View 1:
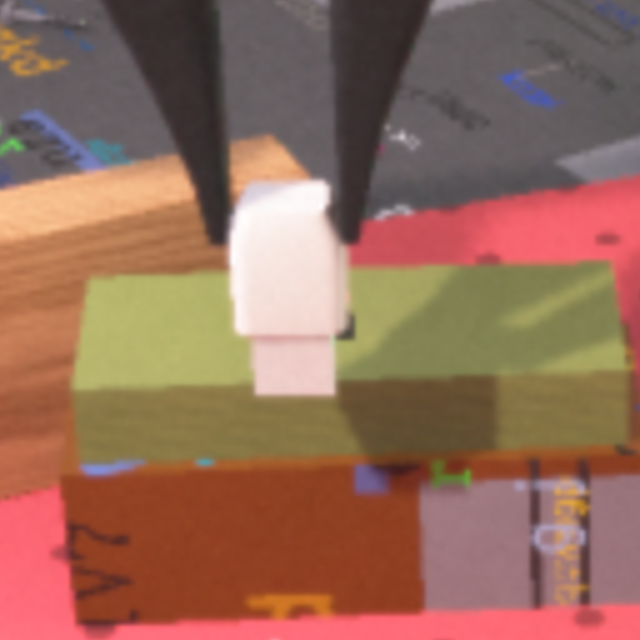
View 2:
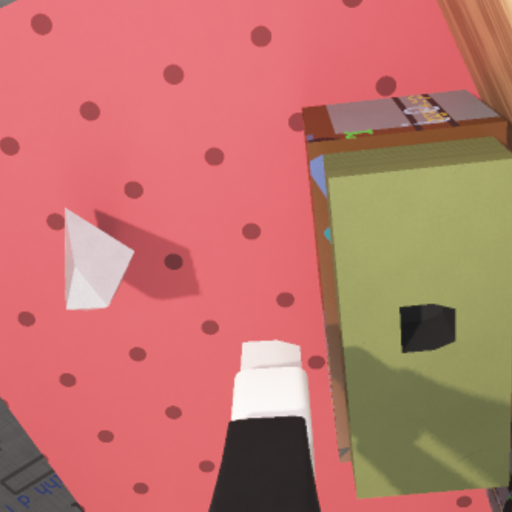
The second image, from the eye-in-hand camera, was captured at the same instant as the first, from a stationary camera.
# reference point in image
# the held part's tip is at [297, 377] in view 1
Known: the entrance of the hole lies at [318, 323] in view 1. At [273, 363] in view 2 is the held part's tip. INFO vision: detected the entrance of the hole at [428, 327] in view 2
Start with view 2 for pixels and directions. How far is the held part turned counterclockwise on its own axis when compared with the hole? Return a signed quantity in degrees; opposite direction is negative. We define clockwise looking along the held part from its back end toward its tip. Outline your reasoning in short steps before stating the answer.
Across its tip, its midline runs from [245, 365] to [301, 361]
Matched to the hole, that would run from [245, 366] to [300, 360]
So it's rolled about 2° clockwise
Answer: -2
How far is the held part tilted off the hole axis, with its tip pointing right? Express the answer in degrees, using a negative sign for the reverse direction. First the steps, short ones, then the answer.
Tip at [273, 363]
10 mm back along its center line: [273, 391]
If it were straight, that would be at [273, 391]
The difference has a component of 0.0 px left
At about 4.07 px/mm, that's 0.0 / 4.07 = 0.0 mm
Its back end leans asin(0.0 / 10) = 0° that way
Answer: 0
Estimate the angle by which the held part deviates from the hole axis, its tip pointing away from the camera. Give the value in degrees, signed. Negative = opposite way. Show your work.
If it were straight, the held part would be seen about 40° from end-on
It's seen about 40° from end-on
Its back end leans 40 - 40 = 0°
Answer: 0
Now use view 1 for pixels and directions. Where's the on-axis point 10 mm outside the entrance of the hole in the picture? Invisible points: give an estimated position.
[315, 279]
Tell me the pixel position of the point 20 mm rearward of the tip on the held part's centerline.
[291, 284]
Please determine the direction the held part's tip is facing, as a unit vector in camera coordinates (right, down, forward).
[-0.01, 0.85, 0.53]
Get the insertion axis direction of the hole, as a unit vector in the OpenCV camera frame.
[-0.01, 0.85, 0.53]
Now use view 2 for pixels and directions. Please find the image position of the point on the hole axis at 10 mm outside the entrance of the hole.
[437, 351]
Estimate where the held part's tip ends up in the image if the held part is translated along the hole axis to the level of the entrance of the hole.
[273, 334]
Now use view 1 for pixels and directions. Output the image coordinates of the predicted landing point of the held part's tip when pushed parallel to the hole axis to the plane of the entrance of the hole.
[300, 430]
